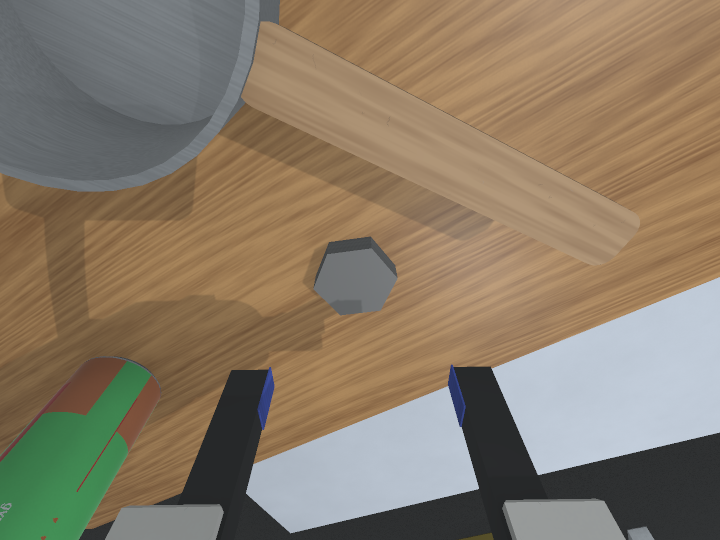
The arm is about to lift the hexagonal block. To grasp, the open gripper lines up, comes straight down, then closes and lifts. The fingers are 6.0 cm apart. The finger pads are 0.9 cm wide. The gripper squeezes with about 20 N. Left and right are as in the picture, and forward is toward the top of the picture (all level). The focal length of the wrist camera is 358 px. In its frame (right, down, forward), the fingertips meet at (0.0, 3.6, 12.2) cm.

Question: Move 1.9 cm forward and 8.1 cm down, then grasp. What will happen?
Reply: The fingers miss it, and close on air.

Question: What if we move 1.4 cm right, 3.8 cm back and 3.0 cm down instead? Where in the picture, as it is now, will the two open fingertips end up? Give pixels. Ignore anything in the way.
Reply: (326, 384) and (454, 382)

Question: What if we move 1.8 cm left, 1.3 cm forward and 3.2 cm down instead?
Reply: (240, 292) and (391, 290)

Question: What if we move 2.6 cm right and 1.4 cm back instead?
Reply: (350, 404) and (516, 402)

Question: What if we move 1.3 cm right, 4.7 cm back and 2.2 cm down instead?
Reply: (323, 412) and (454, 411)

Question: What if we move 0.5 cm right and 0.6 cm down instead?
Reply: (290, 364) and (459, 362)

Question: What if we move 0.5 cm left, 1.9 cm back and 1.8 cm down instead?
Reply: (274, 376) and (421, 374)

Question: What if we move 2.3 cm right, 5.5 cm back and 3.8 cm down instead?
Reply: (345, 396) and (463, 394)
